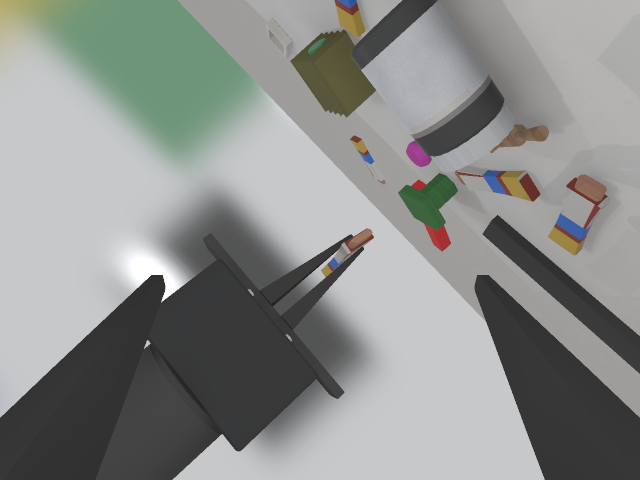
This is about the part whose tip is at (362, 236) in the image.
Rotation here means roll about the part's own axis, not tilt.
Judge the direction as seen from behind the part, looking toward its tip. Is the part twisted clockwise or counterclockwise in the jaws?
Counterclockwise

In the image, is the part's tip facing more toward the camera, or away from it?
Toward

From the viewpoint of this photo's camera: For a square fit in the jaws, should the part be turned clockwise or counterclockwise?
Counterclockwise

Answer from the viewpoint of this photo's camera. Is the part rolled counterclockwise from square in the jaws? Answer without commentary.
No
